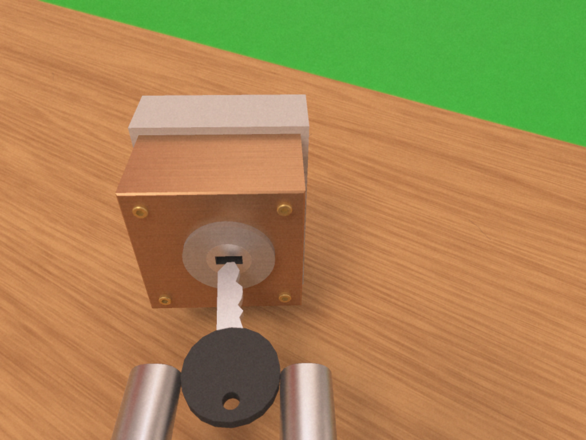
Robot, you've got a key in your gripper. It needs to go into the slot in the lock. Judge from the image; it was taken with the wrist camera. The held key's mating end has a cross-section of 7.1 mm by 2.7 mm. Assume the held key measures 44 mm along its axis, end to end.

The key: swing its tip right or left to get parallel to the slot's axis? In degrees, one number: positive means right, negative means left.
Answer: 4.2

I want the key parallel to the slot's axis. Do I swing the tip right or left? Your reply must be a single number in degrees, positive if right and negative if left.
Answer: 4.2

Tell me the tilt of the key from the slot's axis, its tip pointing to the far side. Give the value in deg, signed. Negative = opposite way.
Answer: -4.3
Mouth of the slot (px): [229, 260]
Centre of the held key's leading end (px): [231, 265]
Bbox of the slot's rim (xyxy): [214, 255, 242, 264]
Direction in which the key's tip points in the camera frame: [-0.09, -0.73, 0.68]
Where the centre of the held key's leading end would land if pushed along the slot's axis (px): [231, 259]
